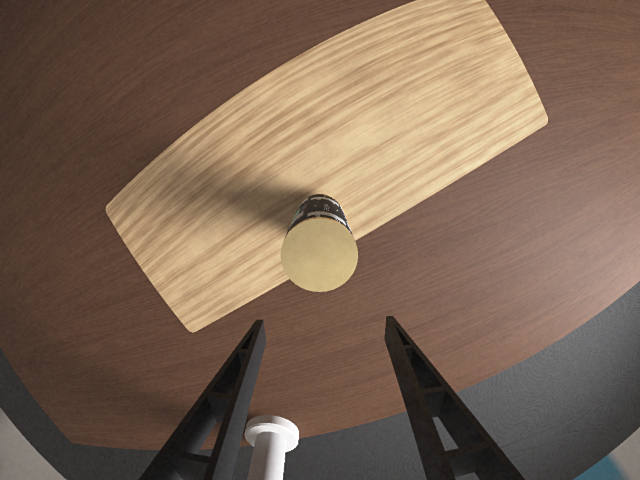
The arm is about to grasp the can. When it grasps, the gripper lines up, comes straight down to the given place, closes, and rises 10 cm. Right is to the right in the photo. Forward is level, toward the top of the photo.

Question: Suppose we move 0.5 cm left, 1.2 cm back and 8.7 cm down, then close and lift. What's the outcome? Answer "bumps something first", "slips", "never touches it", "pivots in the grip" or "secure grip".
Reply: slips

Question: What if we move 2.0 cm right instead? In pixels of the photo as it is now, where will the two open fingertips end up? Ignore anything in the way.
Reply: [304, 332] and [422, 325]

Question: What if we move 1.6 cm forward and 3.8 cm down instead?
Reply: [273, 275] and [375, 272]

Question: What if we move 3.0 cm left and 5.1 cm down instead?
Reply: [234, 288] and [325, 287]

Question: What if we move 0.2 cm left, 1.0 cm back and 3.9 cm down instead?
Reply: [273, 311] and [369, 309]
